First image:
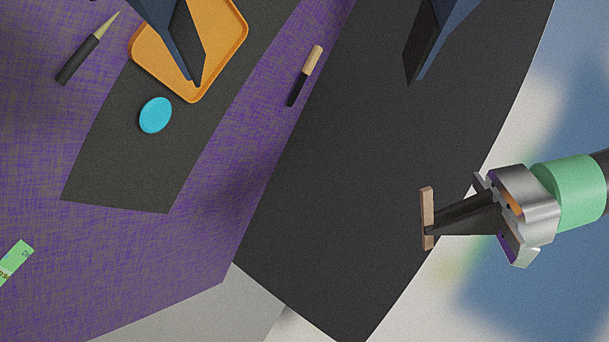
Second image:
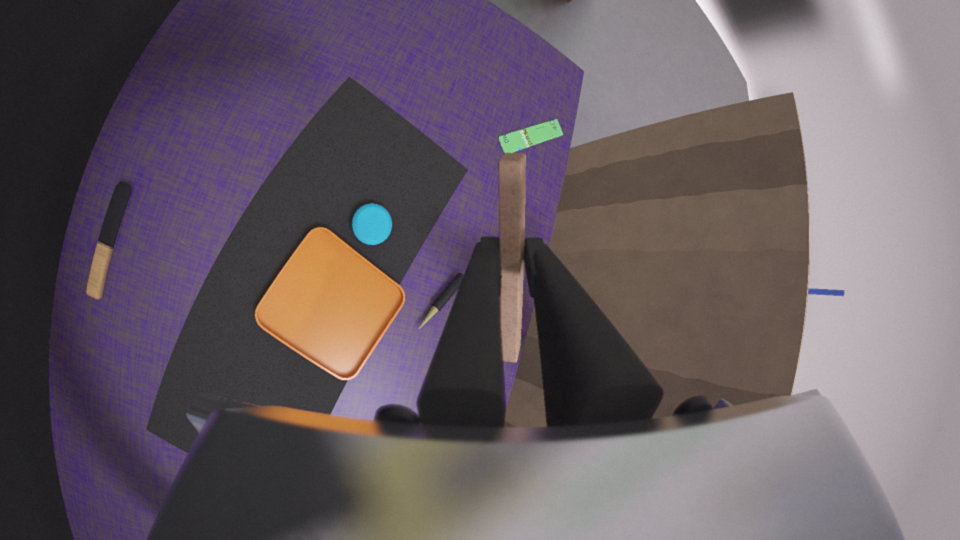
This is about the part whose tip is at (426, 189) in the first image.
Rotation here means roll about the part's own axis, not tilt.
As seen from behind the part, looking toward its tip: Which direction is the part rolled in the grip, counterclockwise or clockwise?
Clockwise
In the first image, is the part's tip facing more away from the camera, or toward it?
Toward
